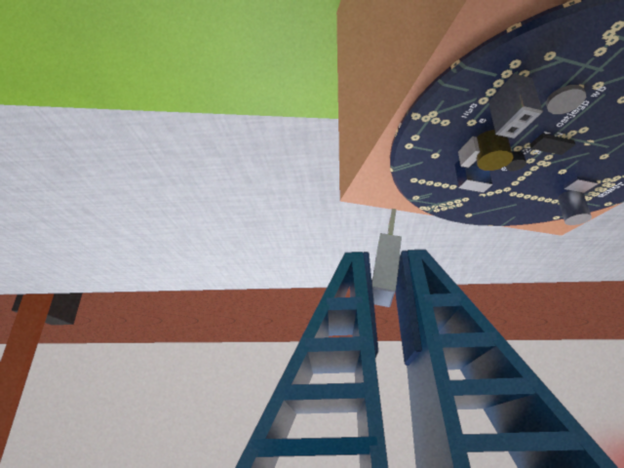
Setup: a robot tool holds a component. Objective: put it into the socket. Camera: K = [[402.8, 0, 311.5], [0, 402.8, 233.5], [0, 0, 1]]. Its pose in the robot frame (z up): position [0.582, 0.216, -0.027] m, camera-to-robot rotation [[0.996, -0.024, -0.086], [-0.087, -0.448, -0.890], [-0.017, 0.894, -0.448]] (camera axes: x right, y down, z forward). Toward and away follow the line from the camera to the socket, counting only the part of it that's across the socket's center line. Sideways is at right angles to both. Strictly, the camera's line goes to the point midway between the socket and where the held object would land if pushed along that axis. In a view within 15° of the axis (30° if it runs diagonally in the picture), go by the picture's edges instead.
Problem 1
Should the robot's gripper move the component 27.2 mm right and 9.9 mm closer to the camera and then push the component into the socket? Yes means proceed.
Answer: No. Tilt the component's back end 9° right and 9° farther from the camera, pivoting on its tip. Roll it 18° clockwise, as seen from its back end. Then make that move, and slide it straight in.
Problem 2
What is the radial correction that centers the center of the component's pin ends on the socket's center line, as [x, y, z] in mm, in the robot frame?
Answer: [23.1, 17.4, 0.0]
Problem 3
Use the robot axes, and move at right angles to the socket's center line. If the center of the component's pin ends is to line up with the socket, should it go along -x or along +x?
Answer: +x
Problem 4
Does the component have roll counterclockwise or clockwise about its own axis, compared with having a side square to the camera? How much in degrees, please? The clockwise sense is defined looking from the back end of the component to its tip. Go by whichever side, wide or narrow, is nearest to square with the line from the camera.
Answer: Clockwise, 3°
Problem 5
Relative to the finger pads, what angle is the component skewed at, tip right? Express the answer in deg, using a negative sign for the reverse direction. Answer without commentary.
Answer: +13
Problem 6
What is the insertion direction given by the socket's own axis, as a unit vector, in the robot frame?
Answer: [0.00, 0.00, -1.00]
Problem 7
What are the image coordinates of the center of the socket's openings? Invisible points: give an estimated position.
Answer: (519, 124)
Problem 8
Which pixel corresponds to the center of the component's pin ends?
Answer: (392, 214)
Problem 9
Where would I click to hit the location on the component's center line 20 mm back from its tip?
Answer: (381, 294)
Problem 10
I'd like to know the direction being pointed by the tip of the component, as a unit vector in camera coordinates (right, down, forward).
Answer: [0.22, -0.83, 0.52]
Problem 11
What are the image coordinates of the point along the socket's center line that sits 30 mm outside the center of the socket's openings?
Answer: (559, 269)
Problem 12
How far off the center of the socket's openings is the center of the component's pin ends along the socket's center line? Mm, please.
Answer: 9.3 mm
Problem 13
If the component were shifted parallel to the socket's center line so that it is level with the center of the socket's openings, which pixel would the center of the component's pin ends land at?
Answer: (389, 180)
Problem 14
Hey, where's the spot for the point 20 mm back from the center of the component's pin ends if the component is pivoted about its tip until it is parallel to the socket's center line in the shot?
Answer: (400, 300)
